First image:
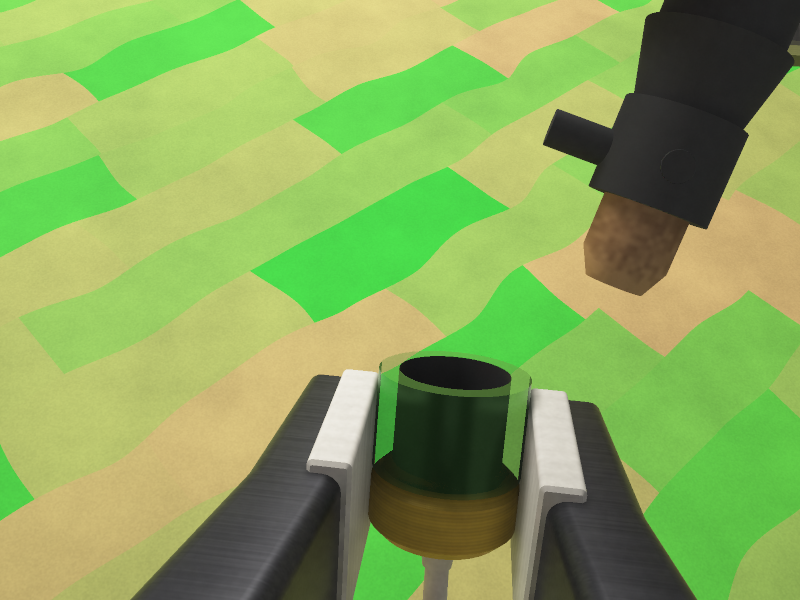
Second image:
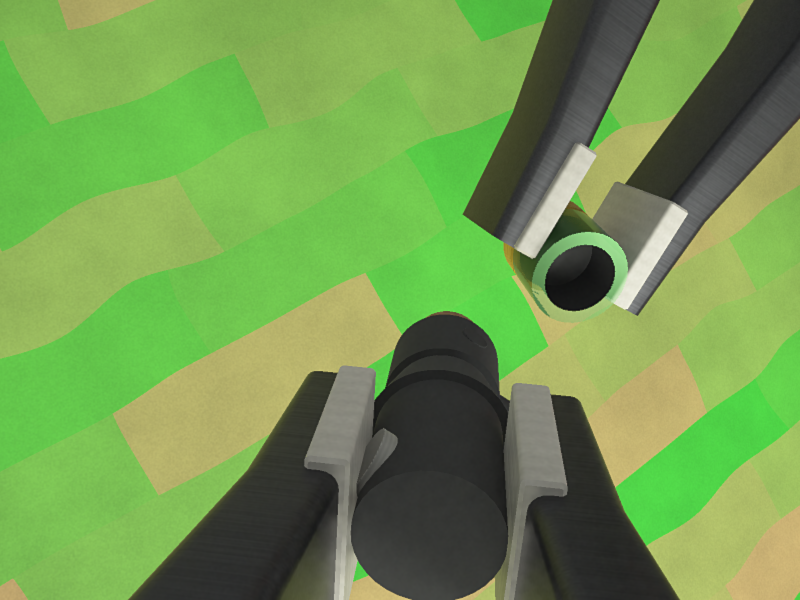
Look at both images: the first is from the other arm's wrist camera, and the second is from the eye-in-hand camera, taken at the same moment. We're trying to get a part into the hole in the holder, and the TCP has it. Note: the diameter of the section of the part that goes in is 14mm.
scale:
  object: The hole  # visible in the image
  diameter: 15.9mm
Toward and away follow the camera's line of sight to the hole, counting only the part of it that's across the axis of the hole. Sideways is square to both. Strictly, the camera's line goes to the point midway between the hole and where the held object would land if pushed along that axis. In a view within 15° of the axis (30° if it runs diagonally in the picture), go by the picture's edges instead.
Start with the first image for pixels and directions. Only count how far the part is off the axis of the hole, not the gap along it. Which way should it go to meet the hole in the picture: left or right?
Left
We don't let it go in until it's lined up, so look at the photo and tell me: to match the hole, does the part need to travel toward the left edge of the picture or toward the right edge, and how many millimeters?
Toward the left edge, 22 mm
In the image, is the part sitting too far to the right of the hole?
Yes
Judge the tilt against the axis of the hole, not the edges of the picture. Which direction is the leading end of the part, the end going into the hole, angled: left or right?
left
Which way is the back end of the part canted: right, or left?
It's canted right.
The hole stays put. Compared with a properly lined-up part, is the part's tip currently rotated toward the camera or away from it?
The tip is rotated 4° toward the camera.
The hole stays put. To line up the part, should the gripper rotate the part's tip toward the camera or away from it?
Rotate the tip 4° away from the camera.
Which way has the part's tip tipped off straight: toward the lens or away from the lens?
Toward the lens, by 4°.
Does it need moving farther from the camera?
No.
